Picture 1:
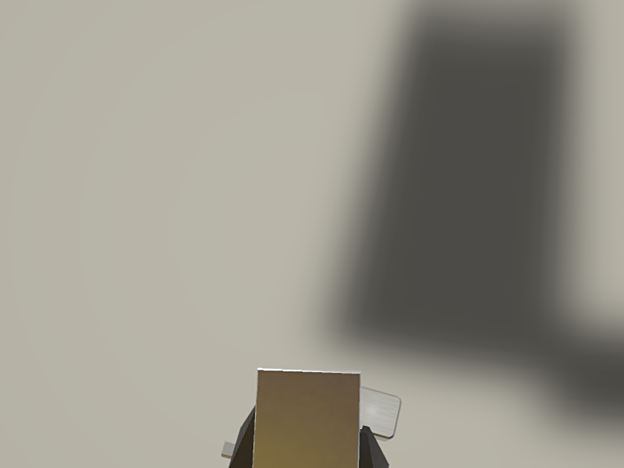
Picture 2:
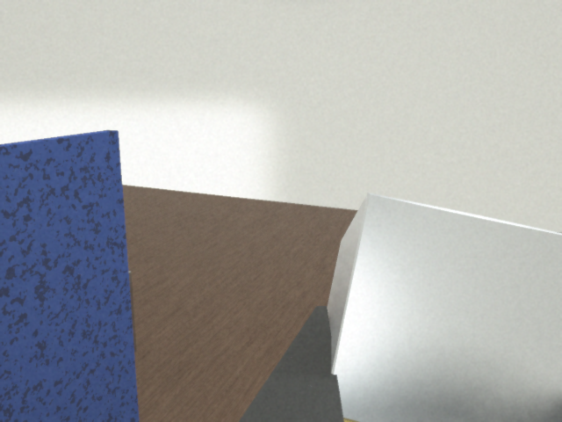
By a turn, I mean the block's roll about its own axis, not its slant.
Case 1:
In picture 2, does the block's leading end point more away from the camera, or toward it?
Away
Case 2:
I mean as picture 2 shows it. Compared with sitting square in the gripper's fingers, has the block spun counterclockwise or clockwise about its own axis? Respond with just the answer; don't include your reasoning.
Clockwise
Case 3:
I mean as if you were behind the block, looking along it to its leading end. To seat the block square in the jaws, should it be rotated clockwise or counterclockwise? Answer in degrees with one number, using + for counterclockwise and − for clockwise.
11
